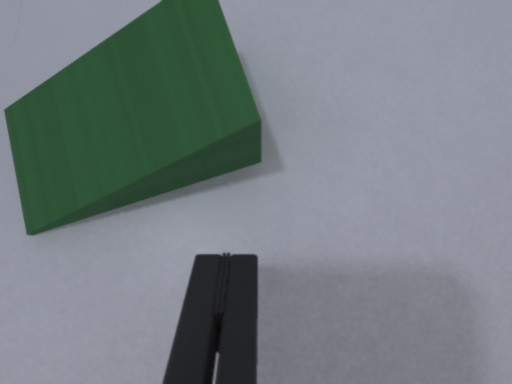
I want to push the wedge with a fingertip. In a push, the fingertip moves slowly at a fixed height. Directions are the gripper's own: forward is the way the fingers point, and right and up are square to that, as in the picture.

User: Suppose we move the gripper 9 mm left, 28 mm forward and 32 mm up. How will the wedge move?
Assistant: It slides, and turns counterclockwise by about 10° (seen from above).

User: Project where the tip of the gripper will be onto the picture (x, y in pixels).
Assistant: (201, 136)

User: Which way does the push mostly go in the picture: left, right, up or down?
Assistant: up

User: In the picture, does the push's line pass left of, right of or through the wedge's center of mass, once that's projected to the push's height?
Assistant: Right of it
